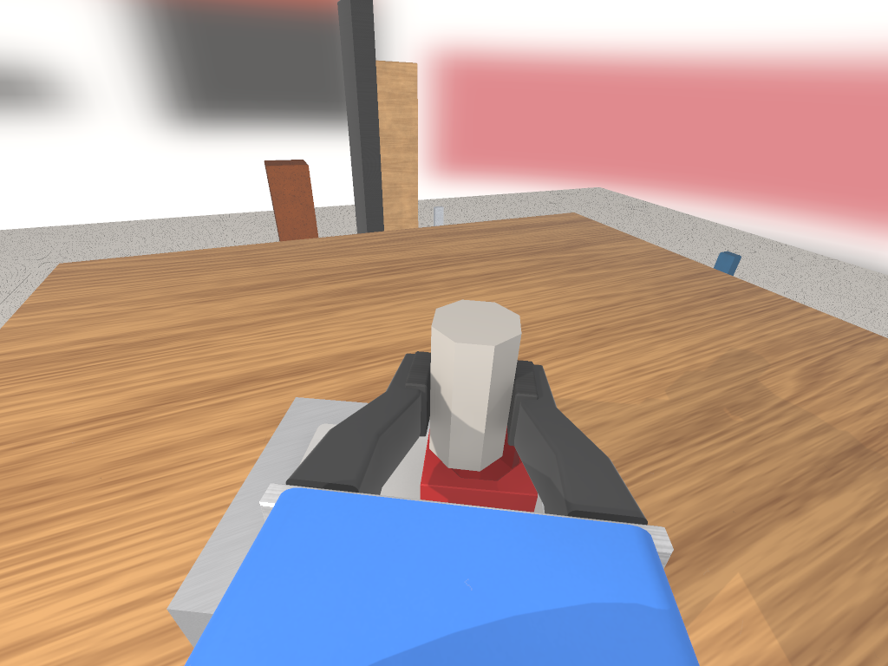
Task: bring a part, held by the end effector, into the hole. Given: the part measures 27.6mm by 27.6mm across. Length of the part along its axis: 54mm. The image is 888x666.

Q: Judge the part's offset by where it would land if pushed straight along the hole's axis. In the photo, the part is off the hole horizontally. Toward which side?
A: The left side
